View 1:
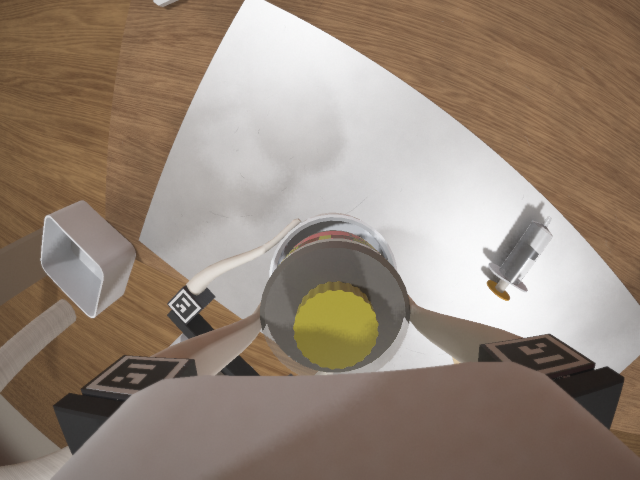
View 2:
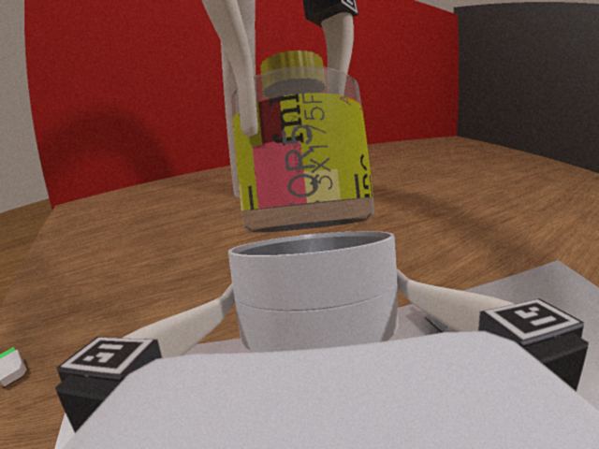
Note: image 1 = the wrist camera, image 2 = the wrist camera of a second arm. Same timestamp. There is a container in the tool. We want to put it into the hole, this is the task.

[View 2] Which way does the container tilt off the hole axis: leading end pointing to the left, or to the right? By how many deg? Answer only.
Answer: 0 degrees
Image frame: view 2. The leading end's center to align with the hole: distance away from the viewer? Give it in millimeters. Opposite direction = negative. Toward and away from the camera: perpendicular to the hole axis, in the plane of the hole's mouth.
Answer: 0.2
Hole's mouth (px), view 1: x=333, y=279
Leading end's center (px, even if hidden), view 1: x=333, y=282
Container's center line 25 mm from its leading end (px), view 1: x=334, y=295
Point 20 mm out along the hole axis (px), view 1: x=334, y=289
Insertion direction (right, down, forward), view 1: [0.03, -0.13, 0.99]
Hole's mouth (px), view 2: x=311, y=241
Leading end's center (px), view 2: x=309, y=224
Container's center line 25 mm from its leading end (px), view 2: x=302, y=161
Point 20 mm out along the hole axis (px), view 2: x=305, y=190
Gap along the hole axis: 6.6 mm
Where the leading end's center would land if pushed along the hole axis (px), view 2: x=311, y=241
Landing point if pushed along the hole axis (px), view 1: x=333, y=279
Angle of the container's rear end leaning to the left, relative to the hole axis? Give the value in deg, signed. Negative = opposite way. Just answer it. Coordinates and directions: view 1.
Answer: 0
